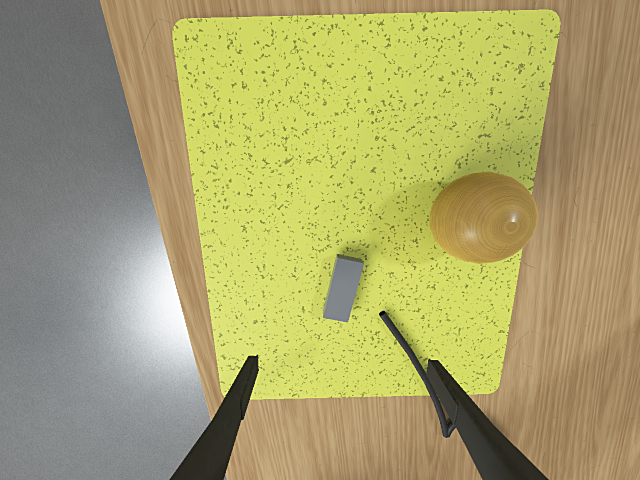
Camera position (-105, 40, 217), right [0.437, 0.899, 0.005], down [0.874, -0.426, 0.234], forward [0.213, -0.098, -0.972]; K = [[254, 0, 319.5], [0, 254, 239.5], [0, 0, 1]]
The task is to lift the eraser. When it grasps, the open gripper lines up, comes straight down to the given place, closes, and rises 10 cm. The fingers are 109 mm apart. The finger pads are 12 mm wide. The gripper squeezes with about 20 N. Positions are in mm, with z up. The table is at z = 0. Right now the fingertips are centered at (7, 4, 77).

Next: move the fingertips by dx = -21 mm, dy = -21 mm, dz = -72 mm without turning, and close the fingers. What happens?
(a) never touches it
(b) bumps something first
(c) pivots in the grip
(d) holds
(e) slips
d

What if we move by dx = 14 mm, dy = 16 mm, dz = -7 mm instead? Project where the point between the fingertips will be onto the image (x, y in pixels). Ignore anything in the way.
(372, 363)

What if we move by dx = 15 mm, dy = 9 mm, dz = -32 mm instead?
(357, 345)

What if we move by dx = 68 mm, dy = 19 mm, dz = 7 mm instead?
(412, 439)

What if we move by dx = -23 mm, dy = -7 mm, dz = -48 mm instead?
(317, 304)
